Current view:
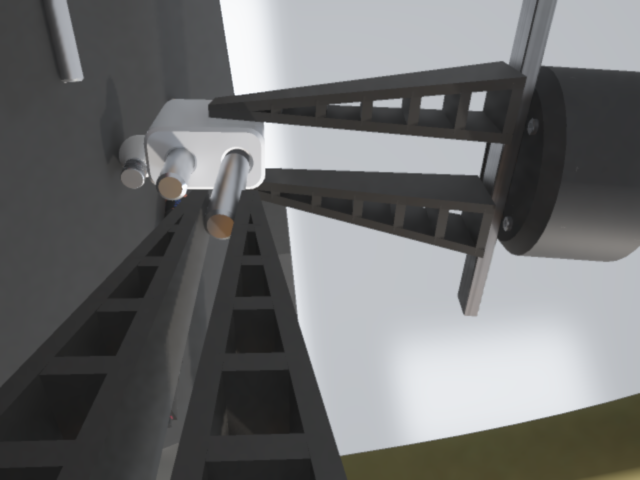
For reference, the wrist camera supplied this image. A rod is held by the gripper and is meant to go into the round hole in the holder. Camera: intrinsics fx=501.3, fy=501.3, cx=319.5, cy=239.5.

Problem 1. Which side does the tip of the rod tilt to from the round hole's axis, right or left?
right
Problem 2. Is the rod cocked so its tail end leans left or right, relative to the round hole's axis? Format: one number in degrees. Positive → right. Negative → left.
-2.8
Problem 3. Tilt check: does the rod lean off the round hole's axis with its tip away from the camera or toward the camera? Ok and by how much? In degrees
toward, 2.7 degrees
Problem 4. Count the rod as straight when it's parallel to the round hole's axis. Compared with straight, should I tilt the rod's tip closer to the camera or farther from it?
Farther from the camera.
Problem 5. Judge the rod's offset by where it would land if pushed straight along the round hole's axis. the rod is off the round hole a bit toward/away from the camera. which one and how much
toward, 2.8 mm
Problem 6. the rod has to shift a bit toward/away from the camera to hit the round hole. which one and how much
away, 2.8 mm
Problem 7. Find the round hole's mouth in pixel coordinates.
[237, 162]
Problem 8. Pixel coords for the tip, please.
[235, 165]
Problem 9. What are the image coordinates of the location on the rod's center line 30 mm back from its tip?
[224, 211]
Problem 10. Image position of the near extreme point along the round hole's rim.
[238, 149]
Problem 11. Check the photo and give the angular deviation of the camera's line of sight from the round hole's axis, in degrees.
20.6 degrees
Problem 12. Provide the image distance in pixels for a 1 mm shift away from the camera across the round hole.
2.9
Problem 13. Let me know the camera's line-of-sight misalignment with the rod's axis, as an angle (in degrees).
23.8 degrees
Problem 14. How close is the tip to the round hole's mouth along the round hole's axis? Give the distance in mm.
10.2 mm
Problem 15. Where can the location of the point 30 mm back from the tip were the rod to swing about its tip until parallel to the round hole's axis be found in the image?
[230, 207]
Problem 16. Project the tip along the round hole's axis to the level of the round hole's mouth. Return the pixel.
[236, 154]
